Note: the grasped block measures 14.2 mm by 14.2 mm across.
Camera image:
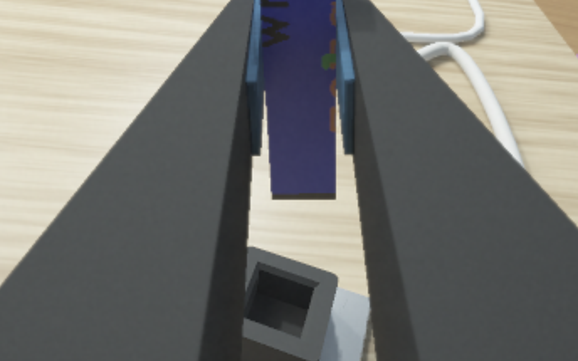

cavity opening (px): [279, 299]
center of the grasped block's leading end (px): [303, 179]
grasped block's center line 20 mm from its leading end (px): [301, 108]
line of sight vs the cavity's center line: 37°
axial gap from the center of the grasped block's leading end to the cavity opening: 41.7 mm
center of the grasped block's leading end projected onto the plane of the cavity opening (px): [280, 298]
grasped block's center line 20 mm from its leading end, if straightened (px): [316, 110]
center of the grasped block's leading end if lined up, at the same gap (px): [301, 180]
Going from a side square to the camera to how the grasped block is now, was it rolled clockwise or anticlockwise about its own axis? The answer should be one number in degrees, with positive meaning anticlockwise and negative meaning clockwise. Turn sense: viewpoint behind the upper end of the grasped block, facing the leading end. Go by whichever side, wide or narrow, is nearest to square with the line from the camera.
0
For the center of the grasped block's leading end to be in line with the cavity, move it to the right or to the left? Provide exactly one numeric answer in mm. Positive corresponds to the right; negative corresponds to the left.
-0.2
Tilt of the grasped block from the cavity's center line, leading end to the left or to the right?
right
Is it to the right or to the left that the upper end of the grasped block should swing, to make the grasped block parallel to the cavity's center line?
right
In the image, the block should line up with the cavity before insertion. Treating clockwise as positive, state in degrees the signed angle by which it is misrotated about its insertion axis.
-15°
